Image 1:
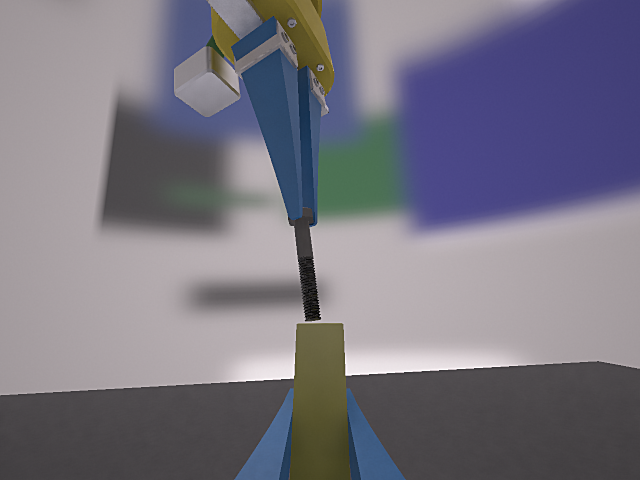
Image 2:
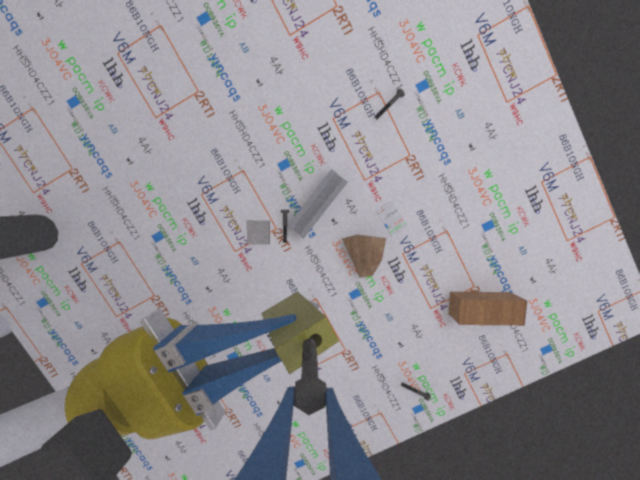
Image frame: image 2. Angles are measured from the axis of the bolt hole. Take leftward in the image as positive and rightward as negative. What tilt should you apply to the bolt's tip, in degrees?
14.9°
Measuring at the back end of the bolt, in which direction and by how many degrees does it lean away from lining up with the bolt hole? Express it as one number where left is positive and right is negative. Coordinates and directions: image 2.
+14.9°
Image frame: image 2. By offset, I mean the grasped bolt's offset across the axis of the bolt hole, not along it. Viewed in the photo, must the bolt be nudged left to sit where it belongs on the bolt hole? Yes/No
No
